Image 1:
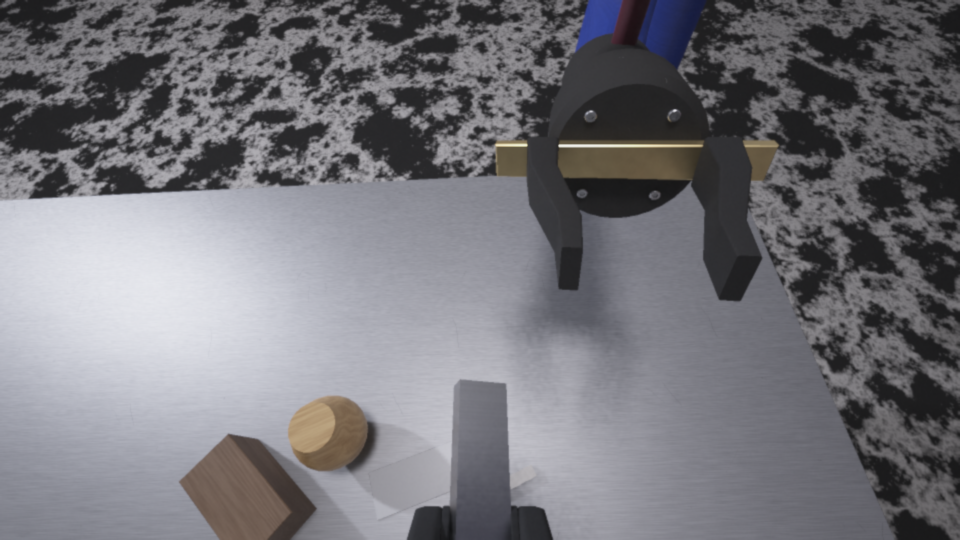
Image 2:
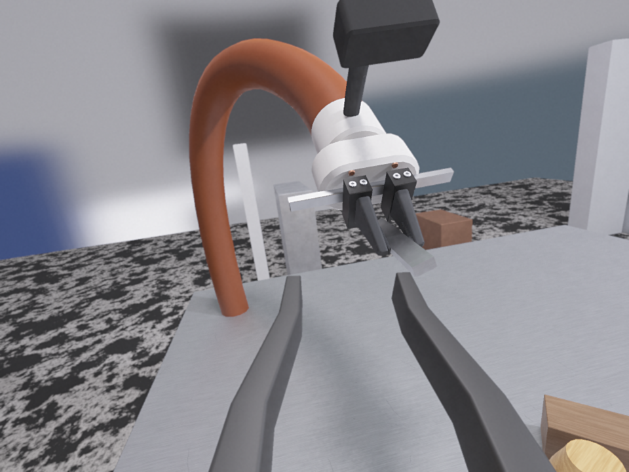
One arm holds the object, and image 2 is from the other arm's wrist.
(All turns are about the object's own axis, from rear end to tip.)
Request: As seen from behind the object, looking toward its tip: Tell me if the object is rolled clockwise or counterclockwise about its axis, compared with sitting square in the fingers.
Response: Clockwise
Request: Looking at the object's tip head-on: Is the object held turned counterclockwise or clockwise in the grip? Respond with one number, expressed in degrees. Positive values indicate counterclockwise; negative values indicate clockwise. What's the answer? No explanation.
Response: 17
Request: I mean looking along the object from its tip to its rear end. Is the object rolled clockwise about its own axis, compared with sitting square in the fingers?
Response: No
